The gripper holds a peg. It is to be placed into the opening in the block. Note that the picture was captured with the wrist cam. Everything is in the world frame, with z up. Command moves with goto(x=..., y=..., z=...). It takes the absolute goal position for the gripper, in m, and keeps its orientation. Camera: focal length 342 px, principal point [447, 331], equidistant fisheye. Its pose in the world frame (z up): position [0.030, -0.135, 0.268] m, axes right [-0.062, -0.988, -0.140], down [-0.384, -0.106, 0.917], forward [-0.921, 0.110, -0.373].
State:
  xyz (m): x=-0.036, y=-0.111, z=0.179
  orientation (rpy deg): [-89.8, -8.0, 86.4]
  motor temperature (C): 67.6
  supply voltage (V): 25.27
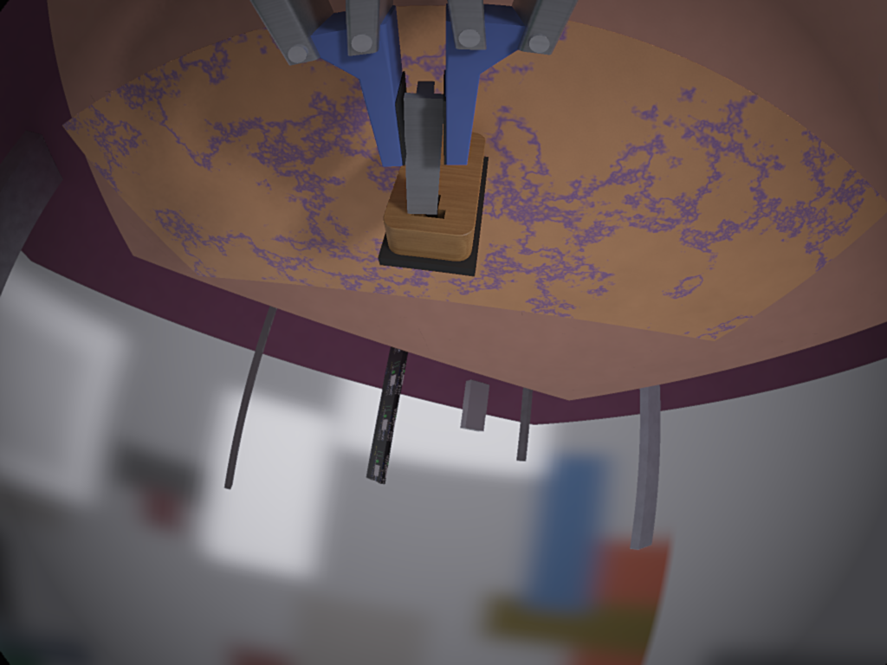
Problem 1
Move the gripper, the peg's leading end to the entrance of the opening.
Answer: goto(x=-0.037, y=-0.114, z=0.179)
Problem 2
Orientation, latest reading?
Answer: [-89.8, -8.0, 86.4]
